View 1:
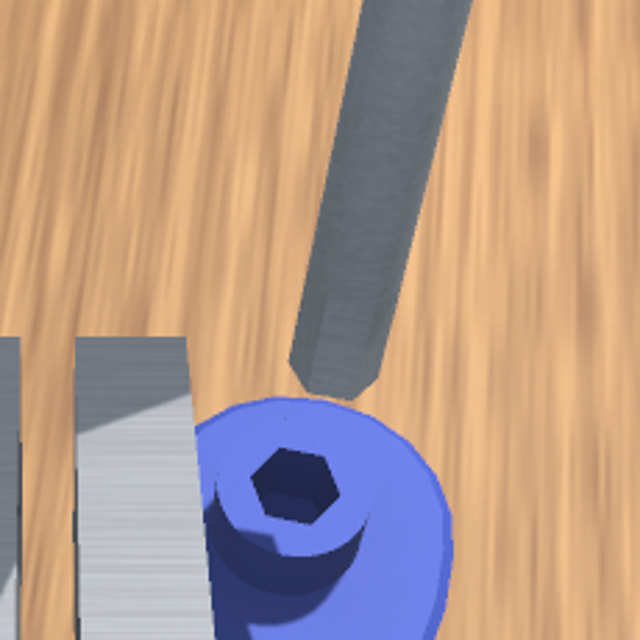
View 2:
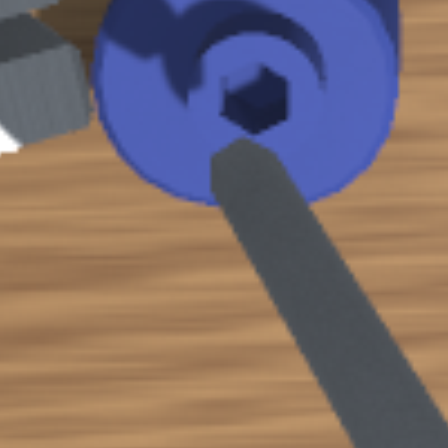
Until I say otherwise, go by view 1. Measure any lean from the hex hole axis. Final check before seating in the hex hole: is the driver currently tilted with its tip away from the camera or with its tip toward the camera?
It is tilted with its tip 16° toward the camera.
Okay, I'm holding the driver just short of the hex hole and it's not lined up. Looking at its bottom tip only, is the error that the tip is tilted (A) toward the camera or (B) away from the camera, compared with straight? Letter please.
A
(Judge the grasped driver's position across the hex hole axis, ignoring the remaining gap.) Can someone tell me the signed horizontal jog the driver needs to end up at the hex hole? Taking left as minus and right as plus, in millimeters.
-1 mm
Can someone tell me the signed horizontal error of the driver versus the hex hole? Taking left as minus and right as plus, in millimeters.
+1 mm
